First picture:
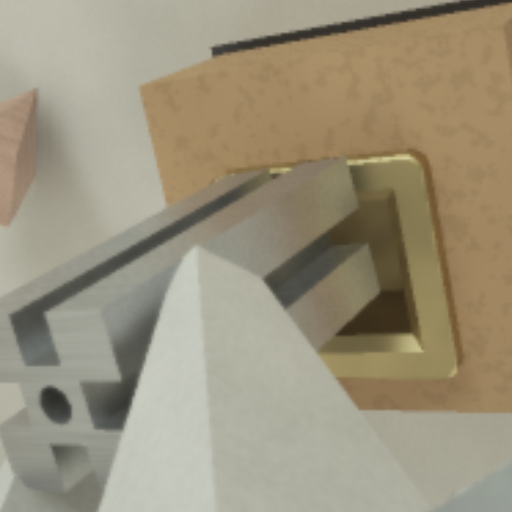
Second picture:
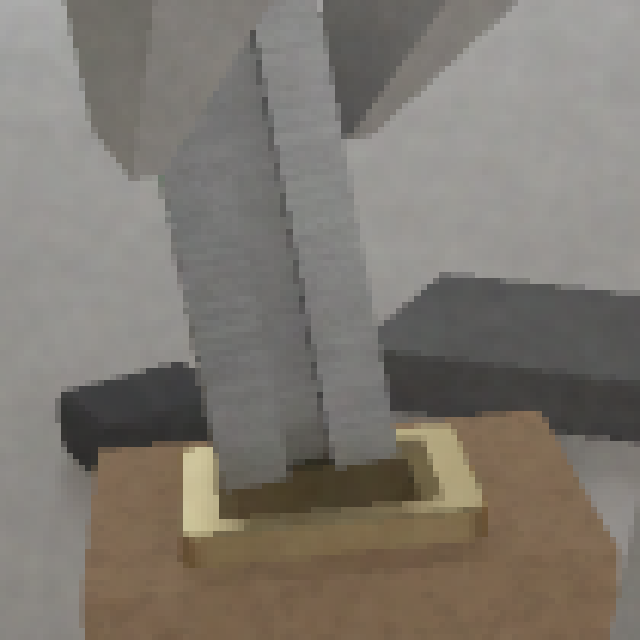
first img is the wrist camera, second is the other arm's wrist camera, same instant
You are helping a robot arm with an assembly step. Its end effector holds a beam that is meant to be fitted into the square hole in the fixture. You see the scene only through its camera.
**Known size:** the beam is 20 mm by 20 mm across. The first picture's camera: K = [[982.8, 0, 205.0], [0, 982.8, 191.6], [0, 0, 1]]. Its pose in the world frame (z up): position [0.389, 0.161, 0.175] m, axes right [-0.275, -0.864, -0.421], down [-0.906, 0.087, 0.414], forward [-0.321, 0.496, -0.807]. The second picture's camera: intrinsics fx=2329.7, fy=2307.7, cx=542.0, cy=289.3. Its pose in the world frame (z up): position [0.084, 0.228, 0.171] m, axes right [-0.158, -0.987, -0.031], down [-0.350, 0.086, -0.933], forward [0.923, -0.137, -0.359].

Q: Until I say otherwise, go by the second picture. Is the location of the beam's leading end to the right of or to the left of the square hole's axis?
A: Left

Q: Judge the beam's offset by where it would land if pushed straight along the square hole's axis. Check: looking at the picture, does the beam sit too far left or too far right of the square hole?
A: Too far left

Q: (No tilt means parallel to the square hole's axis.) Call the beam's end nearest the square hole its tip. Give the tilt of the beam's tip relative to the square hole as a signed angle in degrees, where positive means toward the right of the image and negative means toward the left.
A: +6°

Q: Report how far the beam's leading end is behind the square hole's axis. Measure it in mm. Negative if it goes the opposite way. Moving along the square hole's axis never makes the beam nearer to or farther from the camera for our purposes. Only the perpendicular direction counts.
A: +7.3

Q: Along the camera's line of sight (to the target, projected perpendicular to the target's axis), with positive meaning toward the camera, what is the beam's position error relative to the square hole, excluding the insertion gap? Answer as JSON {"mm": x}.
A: {"mm": -7.3}

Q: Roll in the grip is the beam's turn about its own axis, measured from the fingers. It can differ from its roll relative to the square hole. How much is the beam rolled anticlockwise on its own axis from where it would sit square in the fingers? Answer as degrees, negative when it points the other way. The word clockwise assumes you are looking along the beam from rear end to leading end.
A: -31
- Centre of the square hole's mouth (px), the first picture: [328, 275]
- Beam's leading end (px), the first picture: [301, 231]
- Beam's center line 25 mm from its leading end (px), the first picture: [209, 296]
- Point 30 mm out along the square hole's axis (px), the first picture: [241, 364]
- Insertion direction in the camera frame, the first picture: [0.46, -0.29, 0.84]
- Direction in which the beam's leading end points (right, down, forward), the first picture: [0.54, -0.29, 0.79]
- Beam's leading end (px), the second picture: [302, 449]
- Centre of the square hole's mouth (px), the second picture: [325, 476]
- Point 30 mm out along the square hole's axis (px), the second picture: [305, 221]
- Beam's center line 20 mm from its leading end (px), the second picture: [272, 287]
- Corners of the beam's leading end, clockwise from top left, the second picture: [211, 444], [373, 410], [399, 455], [225, 492]
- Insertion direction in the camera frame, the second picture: [0.05, 0.97, 0.23]
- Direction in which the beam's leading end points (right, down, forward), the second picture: [0.15, 0.96, 0.24]
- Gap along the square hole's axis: 1.2 mm
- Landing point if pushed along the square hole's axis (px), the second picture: [303, 459]
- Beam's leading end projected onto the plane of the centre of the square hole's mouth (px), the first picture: [304, 229]
